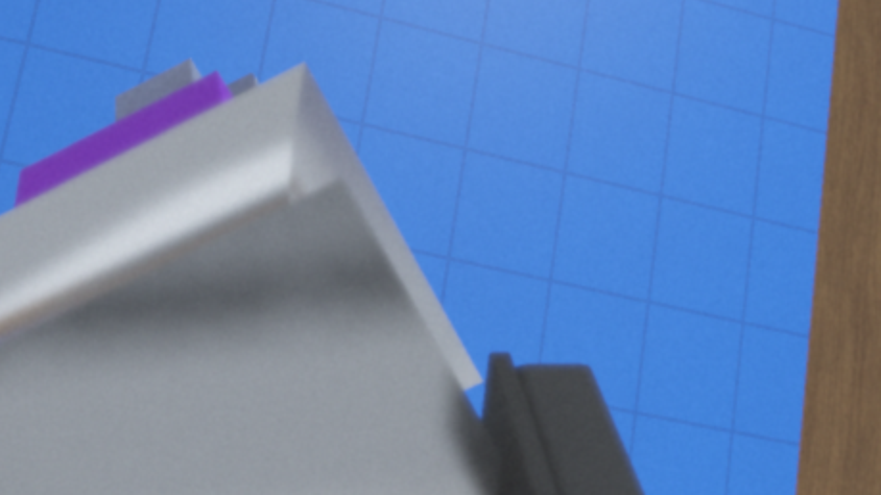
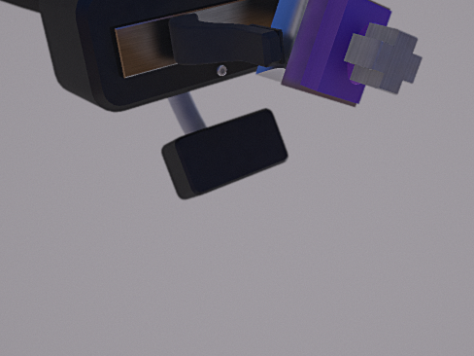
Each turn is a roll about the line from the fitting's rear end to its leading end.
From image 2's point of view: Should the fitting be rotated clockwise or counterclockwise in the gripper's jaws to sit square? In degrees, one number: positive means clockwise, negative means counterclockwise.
-28

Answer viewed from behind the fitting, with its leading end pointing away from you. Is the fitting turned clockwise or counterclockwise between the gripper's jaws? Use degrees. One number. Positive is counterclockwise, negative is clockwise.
28

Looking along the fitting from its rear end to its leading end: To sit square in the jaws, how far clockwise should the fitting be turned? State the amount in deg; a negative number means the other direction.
28

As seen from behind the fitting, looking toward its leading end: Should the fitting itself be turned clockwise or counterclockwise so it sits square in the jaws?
clockwise
